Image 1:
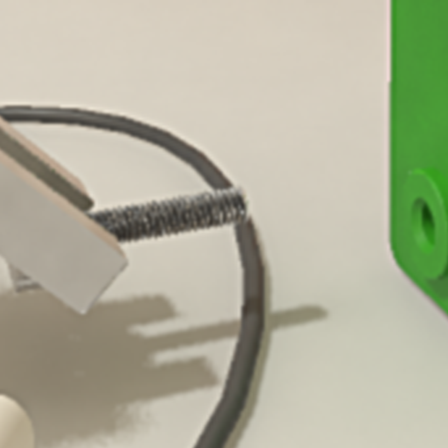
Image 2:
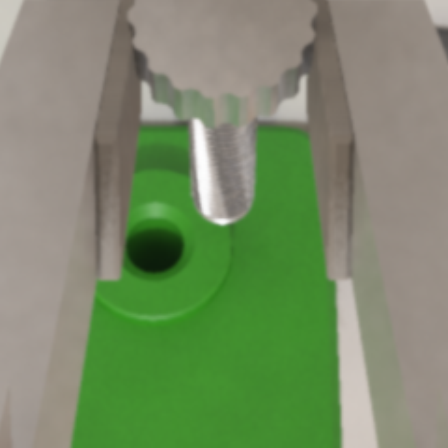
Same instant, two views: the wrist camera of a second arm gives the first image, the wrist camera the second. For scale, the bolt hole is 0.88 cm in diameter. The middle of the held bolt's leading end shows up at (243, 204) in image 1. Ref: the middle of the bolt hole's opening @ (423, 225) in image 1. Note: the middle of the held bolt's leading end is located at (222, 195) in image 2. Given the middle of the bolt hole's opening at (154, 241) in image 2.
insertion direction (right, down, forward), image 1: [0.95, -0.18, 0.26]
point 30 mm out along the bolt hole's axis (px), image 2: (146, 161)
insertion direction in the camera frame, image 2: [0.00, 0.54, 0.84]
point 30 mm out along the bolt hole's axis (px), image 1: (288, 250)
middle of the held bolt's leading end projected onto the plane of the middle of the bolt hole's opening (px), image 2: (223, 288)
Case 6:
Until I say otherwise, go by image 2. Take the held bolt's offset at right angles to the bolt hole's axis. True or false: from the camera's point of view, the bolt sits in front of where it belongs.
True
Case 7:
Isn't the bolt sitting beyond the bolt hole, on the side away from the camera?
No
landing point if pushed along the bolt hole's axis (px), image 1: (403, 176)
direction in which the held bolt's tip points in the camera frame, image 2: [0.00, 0.54, 0.84]
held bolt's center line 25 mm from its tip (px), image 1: (125, 224)
